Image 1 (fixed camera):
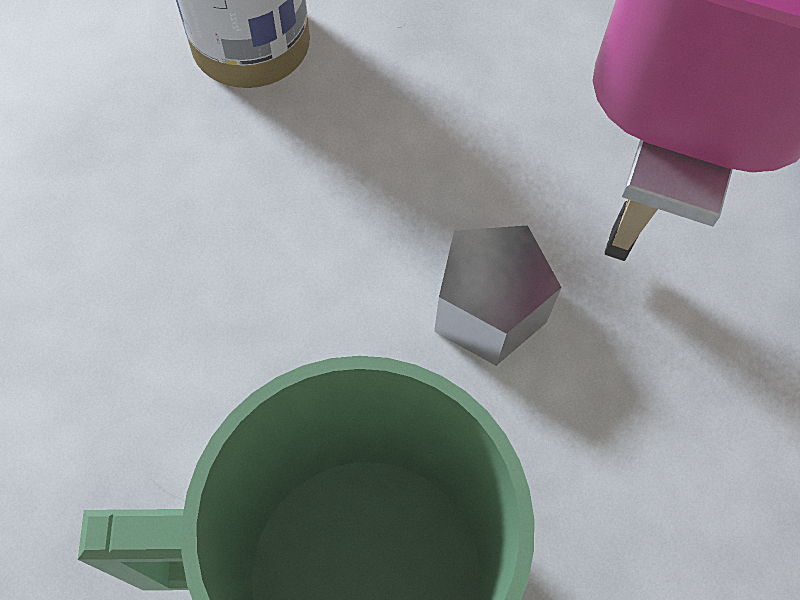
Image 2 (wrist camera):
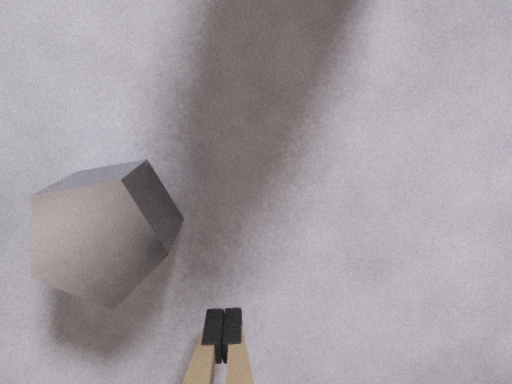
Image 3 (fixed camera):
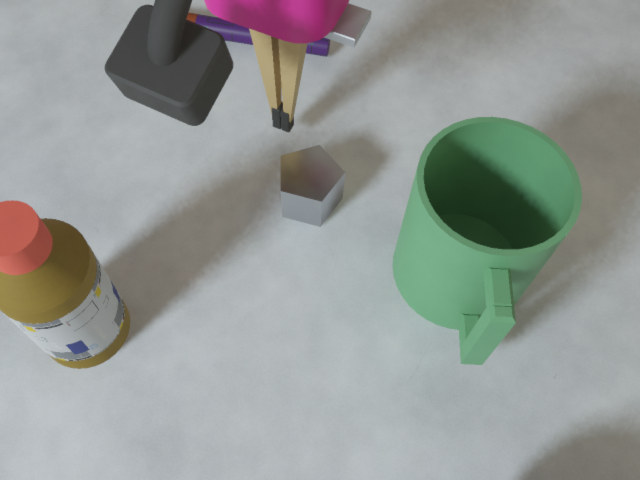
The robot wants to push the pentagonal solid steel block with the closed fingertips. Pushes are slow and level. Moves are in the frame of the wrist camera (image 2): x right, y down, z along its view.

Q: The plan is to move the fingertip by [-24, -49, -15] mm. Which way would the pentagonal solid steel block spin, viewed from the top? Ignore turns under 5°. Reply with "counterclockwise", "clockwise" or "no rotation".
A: counterclockwise
